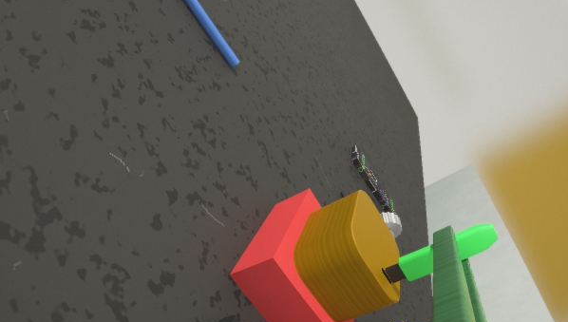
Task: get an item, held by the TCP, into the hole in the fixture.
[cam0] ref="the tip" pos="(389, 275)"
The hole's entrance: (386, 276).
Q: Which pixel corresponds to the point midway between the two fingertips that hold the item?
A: (450, 244)
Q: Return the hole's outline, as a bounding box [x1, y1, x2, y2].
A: [381, 268, 391, 284]
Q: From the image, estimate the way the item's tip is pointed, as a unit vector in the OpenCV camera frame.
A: [-0.87, 0.45, 0.19]
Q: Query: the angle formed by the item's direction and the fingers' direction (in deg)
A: 89
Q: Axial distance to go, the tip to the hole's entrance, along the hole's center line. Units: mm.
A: 1.1 mm
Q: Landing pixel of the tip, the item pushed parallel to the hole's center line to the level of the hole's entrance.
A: (387, 276)
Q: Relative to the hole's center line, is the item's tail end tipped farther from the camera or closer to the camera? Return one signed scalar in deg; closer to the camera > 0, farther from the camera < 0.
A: 2
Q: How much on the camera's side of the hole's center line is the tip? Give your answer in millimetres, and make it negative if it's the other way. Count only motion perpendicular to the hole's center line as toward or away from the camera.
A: -0.2
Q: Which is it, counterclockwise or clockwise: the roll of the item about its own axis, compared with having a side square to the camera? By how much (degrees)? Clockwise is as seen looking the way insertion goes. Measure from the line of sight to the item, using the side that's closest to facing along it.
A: 30° counterclockwise
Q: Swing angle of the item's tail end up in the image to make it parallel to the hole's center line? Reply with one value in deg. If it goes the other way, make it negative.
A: 1
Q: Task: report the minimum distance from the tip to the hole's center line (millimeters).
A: 0.3
